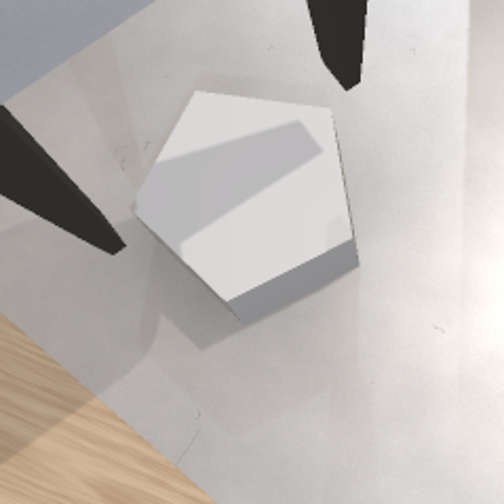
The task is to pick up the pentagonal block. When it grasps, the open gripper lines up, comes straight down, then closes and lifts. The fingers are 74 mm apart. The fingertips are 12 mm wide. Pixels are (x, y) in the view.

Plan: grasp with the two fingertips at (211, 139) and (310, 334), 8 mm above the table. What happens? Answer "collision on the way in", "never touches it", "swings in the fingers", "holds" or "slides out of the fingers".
collision on the way in
